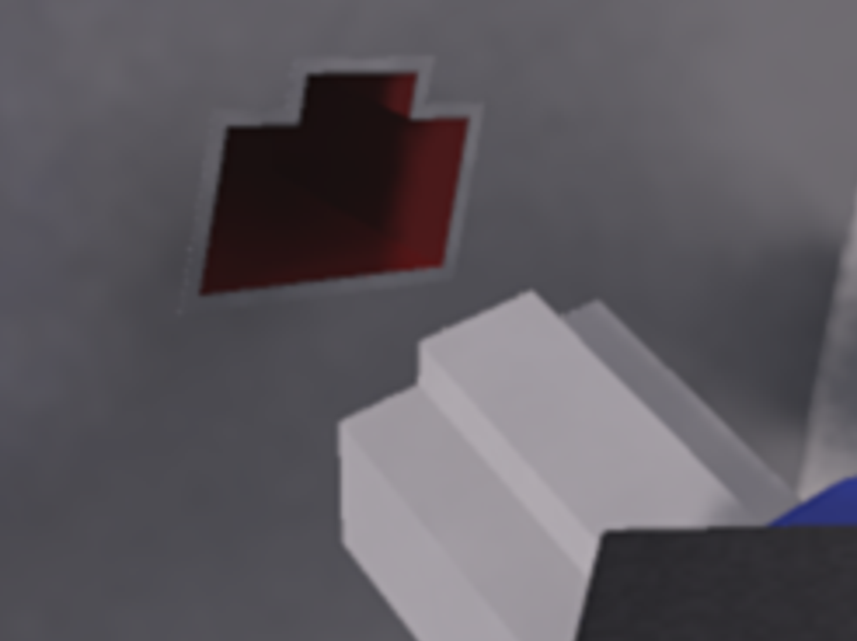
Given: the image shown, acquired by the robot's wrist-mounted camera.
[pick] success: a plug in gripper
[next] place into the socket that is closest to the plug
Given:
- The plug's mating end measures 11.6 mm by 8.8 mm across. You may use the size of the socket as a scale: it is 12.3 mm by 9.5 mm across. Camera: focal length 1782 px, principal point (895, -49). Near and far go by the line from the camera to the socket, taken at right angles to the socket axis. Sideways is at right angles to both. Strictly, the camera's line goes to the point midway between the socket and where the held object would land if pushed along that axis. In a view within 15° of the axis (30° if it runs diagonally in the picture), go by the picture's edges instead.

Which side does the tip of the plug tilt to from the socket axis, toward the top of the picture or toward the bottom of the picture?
up
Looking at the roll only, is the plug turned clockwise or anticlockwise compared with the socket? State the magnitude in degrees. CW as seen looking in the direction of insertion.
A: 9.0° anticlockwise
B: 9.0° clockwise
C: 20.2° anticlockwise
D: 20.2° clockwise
C
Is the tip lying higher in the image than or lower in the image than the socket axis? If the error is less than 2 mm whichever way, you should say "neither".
lower
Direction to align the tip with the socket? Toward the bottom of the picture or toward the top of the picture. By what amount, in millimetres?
up, 4.7 mm
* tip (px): (470, 413)
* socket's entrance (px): (341, 200)
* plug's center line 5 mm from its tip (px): (540, 492)
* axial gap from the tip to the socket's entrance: 10.7 mm
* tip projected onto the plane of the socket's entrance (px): (322, 320)
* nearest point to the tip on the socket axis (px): (493, 283)
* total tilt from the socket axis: 14.5°
